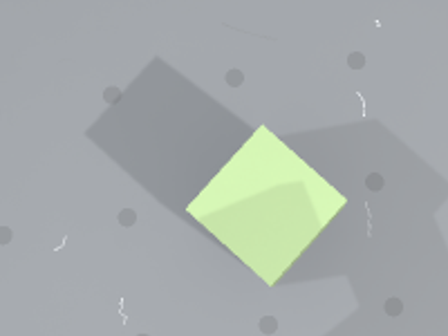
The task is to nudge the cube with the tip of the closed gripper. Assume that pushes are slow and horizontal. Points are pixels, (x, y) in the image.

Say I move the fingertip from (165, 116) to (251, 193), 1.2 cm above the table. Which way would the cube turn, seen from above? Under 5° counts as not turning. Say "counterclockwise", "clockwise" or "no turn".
no turn
